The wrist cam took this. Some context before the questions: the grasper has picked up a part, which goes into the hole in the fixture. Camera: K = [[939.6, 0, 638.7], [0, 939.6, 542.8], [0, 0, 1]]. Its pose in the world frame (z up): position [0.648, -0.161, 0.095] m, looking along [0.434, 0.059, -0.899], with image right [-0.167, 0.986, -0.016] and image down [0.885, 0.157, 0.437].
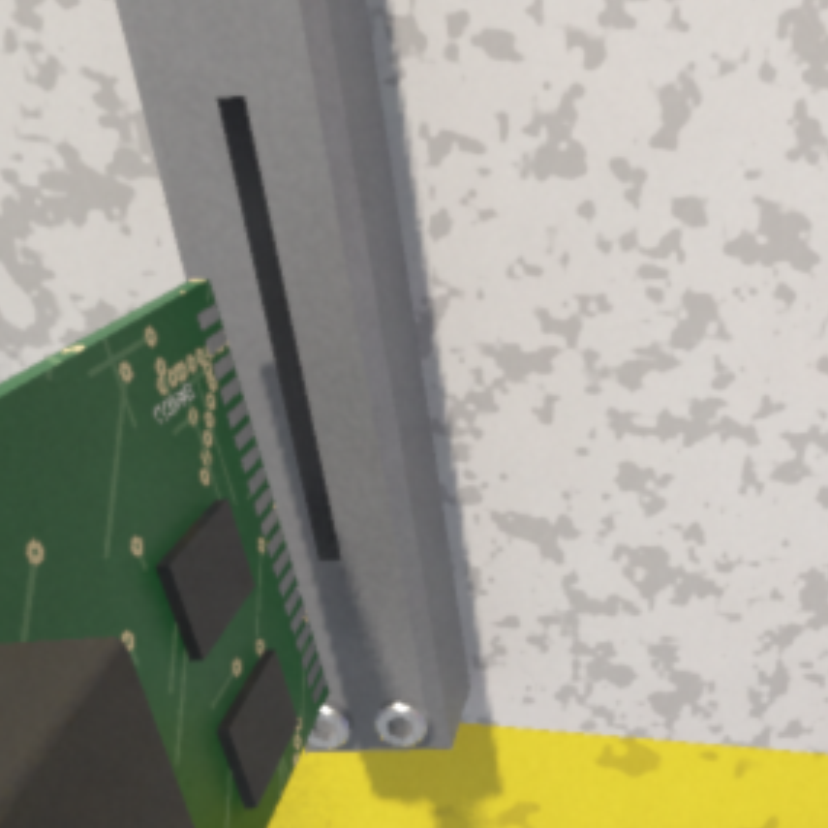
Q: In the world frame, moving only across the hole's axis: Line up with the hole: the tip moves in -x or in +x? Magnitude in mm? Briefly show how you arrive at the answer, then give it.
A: Move right ≈ 1.6 mm, along [-0.17, 0.99, 0.00]
Move down in the image ≈ -12.5 mm, along [0.99, 0.17, 0.00]
x: 1.6 × -0.17 + -12.5 × 0.99 = -12.6 mm
=> -x, 12.6 mm
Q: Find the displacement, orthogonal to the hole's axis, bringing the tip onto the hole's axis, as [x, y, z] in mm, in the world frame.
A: [-12.6, -0.5, 0.0]
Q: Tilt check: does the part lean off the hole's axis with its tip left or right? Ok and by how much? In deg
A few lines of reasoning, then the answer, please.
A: Tip at (268, 508)
20 mm back along its center line: (171, 633)
If it were straight, that would be at (162, 624)
The difference has a component of 7.3 px right
At about 14.16 px/mm, that's 7.3 / 14.16 = 0.5 mm
Its tail end leans asin(0.5 / 20) = 1° that way, so its tip points left
=> Left, 1°
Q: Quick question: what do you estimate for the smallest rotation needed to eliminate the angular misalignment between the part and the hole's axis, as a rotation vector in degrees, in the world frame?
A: [2, -2, 0]
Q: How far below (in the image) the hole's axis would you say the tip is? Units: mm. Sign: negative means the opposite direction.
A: 12.5
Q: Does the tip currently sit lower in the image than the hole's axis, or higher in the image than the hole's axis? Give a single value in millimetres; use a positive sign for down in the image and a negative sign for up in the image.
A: 12.5
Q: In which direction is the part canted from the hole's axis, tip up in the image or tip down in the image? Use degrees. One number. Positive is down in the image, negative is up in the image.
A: -2
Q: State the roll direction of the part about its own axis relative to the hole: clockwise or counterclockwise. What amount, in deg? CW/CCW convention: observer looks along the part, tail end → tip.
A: Counterclockwise, 2°
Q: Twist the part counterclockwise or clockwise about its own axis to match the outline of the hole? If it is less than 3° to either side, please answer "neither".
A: neither
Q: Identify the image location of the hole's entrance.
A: (285, 353)
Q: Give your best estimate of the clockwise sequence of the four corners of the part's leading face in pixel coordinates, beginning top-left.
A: (190, 281), (210, 279), (329, 690), (313, 691)
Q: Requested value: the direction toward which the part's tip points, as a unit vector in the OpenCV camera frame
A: [-0.01, -0.47, 0.88]
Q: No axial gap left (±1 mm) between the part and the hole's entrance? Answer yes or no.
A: No
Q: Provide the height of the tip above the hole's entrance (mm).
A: 5.8 mm
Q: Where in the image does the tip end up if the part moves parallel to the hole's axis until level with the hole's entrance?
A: (290, 484)
